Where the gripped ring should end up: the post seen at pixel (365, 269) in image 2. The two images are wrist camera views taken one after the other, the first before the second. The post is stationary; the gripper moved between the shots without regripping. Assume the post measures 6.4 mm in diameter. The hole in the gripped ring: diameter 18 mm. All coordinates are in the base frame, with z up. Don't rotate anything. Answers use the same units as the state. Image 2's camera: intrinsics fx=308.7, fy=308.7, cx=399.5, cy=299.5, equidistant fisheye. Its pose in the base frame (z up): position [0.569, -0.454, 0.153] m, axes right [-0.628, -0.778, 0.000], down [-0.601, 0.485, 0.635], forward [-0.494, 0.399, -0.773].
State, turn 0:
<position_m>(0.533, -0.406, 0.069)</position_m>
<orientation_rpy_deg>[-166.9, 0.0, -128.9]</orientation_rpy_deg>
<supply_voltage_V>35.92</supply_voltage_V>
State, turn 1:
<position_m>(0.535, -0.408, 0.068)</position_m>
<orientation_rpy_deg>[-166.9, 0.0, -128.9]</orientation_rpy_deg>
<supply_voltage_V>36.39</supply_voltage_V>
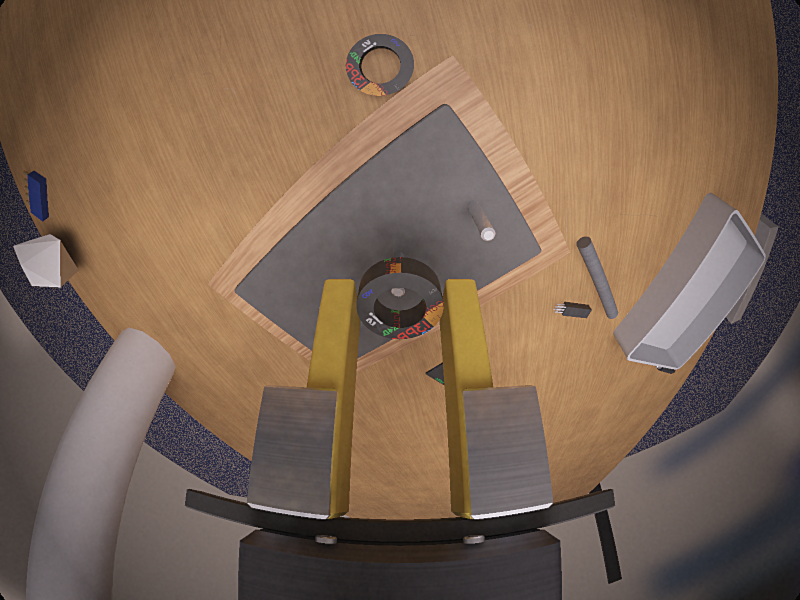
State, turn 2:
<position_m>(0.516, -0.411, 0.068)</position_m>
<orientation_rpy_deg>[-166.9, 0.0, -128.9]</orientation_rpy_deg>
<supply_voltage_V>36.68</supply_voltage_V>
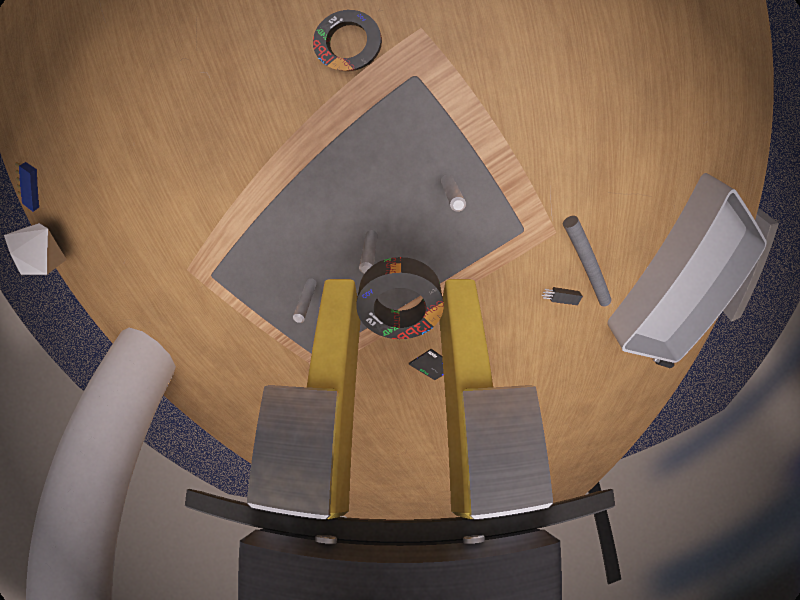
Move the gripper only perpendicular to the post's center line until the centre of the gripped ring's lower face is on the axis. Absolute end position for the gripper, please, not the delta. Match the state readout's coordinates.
(0.520, -0.395, 0.068)
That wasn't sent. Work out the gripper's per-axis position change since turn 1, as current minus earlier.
(-0.019, -0.003, 0.000)
